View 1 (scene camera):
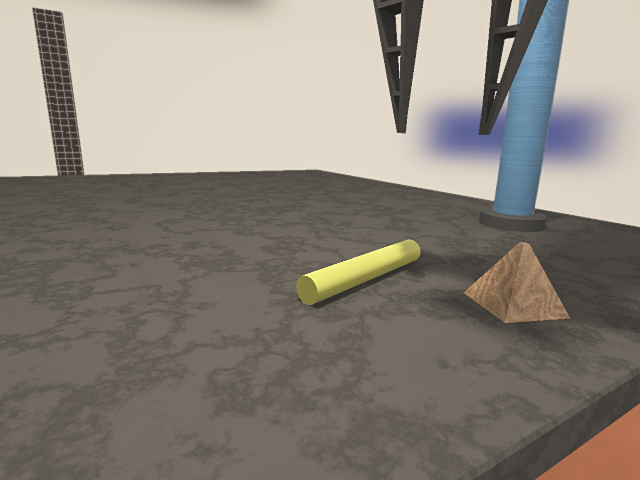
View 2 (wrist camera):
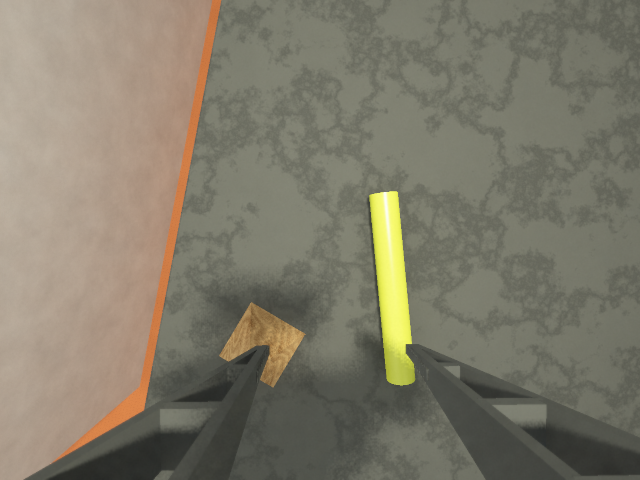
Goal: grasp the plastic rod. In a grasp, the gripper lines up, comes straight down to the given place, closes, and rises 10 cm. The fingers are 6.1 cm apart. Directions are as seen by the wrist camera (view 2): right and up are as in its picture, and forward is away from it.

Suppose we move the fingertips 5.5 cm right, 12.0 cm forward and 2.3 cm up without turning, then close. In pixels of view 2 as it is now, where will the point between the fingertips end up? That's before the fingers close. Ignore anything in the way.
(396, 271)

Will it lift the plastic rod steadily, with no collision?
Yes.

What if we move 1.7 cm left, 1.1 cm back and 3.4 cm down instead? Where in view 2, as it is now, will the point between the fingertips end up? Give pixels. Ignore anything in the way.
(297, 441)

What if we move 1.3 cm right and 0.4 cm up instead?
(366, 339)

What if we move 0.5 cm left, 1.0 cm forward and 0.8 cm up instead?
(326, 324)

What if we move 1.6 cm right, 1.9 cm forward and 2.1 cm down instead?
(367, 377)

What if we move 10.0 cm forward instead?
(330, 303)

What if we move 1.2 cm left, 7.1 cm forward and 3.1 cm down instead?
(314, 358)

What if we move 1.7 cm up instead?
(337, 311)

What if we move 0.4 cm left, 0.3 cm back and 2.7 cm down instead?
(330, 413)
